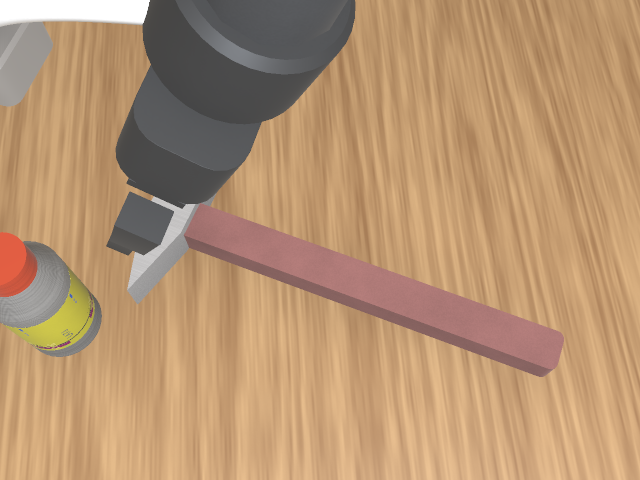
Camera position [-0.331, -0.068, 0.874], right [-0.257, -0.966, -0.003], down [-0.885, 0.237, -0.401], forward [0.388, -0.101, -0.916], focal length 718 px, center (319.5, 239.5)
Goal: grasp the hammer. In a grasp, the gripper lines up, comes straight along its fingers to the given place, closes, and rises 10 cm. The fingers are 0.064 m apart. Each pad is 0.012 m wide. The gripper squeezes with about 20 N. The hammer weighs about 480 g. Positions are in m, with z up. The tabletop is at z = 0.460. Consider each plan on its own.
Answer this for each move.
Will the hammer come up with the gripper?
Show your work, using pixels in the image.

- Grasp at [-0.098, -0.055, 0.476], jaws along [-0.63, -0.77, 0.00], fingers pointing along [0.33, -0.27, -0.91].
Open fingertips: [162, 153] and [252, 189]
Their height above the table: 0.016 m
Way in: clear.
The fingers overlap it by 0.014 m from their tips.
Width at the pads: 0.025 m
Once gripped, the pads press on it head-on.
Weight: about 480 g
Center of mass: [201, 221]
The pads can hold that.
Answer: Yes

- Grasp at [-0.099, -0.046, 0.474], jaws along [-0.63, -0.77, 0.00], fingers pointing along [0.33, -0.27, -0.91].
Open fingertips: [150, 159] and [239, 196]
Their height above the table: 0.014 m
Way in: clear.
The fingers overlap it by 0.015 m from their tips.
Width at the pads: 0.026 m
Once gripped, the pads press on it head-on.
Weight: about 480 g
Center of mass: [201, 221]
The pads can hold that.
Answer: Yes

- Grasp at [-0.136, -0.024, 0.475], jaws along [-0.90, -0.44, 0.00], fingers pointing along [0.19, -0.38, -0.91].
Open fingertips: [139, 201] and [201, 273]
Their height above the table: 0.015 m
Way in: clear.
The fingers overlap it by 0.014 m from their tips.
Width at the pads: 0.032 m
Once gripped, the pads press on it about 10° from head-on.
Weight: about 480 g
Center of mass: [201, 221]
The pads can hold that.
Answer: Yes
